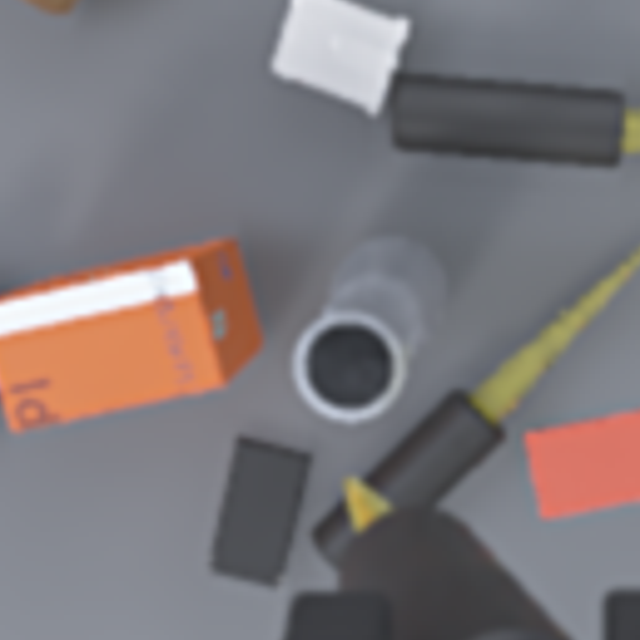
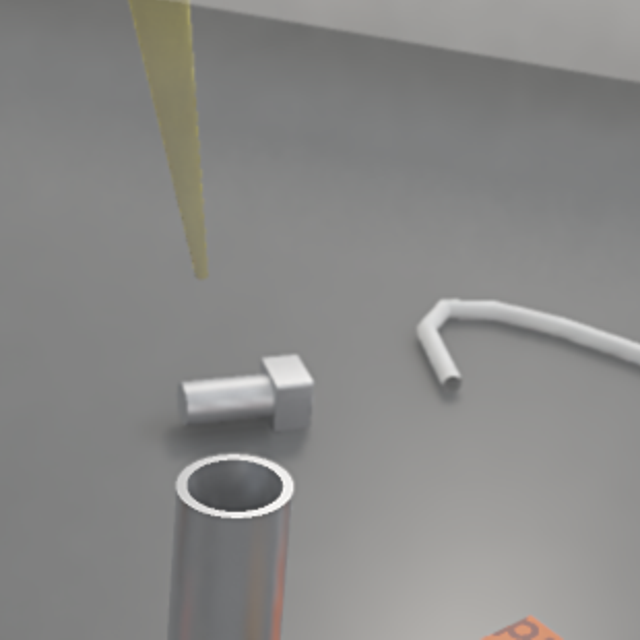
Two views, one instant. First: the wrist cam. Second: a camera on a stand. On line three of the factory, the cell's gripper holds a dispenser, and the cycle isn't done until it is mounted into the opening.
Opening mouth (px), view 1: (349, 366)
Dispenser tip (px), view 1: (350, 482)
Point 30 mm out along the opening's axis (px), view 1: (328, 403)
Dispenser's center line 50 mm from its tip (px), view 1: (410, 574)
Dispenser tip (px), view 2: (202, 276)
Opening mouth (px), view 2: (235, 485)
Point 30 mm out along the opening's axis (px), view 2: (249, 293)
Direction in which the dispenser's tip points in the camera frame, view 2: [0.06, 0.91, 0.41]
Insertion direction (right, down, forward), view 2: [-0.11, 0.95, 0.28]
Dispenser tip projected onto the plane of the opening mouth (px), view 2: (190, 448)
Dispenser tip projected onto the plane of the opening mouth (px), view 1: (366, 440)

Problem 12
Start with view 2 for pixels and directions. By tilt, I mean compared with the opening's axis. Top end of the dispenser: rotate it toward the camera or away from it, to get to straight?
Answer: Away

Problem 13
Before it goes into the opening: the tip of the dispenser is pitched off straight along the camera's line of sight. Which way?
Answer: Away from the lens

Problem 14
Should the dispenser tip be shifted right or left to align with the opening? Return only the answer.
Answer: Right

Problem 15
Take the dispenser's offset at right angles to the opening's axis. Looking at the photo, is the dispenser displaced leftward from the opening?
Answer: Yes

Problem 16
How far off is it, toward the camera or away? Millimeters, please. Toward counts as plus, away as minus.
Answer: -10 mm

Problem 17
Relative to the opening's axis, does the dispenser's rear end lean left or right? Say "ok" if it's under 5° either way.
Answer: Left

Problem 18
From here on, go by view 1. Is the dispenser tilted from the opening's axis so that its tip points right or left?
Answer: Left

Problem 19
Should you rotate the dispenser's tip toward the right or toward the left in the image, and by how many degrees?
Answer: Toward the right, 12°
